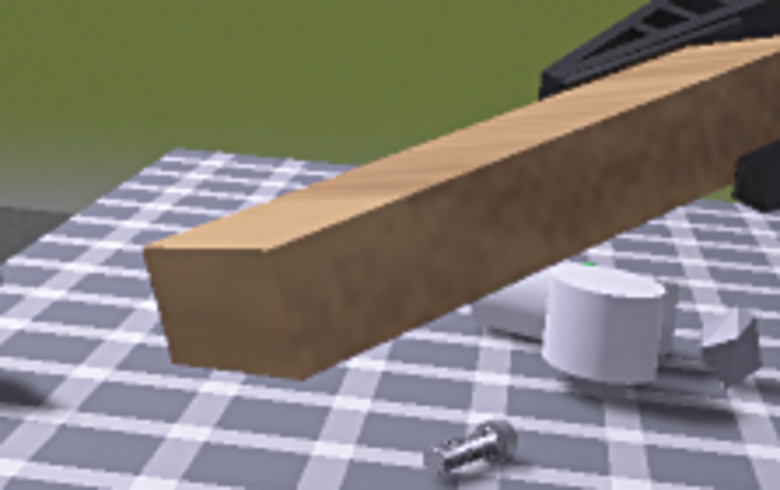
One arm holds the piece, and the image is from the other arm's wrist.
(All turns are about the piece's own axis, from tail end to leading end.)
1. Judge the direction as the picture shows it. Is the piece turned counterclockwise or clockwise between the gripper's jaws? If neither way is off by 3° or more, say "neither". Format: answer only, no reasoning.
Counterclockwise

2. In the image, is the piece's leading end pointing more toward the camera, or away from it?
Toward

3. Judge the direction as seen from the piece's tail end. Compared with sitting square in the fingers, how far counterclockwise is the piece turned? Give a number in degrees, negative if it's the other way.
-24.4
